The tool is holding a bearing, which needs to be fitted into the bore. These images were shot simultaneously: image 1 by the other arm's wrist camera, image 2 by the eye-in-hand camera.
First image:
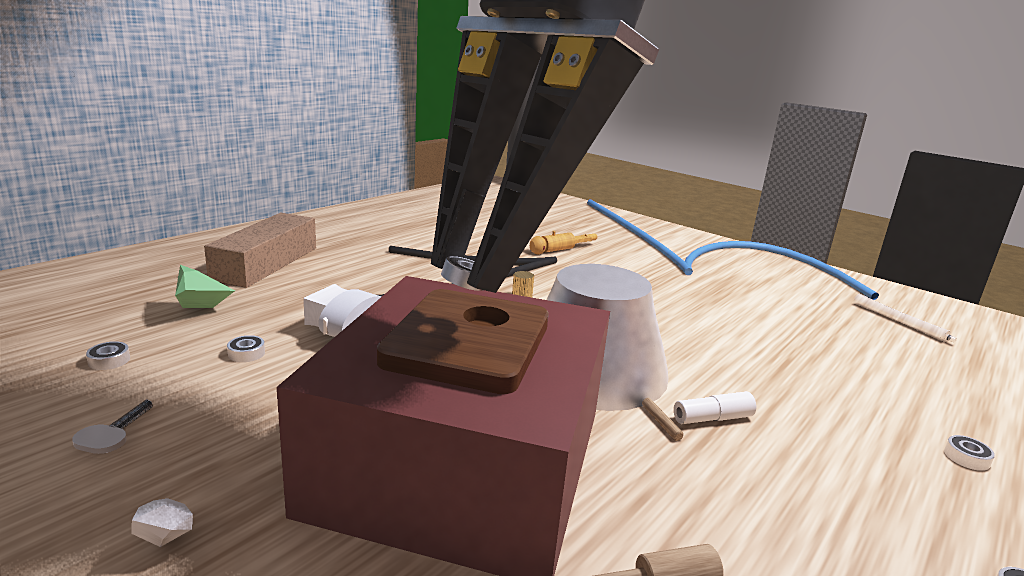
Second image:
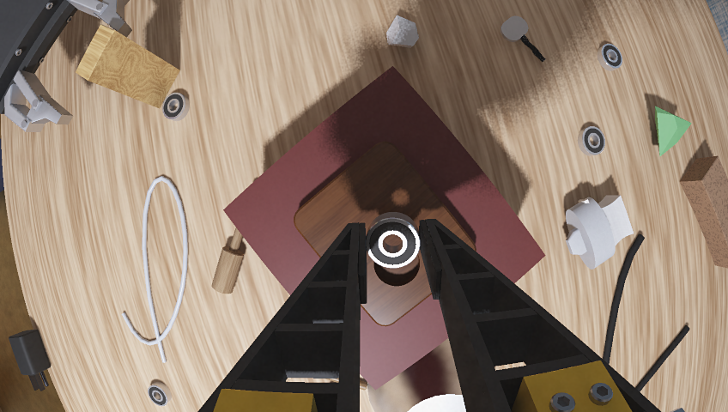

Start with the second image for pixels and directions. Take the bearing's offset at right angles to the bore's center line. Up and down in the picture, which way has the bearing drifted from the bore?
Up
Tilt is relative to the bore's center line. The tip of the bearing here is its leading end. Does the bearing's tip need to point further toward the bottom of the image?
Yes
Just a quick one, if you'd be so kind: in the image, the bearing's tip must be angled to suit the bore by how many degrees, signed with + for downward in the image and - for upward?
+16°
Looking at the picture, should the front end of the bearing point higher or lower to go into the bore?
lower
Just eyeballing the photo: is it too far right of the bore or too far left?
It's too far left.
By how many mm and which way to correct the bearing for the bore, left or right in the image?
2.1 mm right
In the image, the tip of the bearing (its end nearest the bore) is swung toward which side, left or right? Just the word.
right
